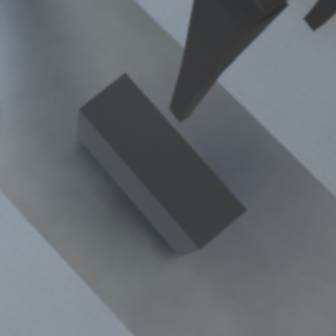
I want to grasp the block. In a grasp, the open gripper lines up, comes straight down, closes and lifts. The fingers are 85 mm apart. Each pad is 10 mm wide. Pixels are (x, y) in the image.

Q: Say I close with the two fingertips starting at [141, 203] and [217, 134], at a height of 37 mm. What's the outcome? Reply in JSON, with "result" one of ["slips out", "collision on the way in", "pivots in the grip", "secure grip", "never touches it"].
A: {"result": "secure grip"}
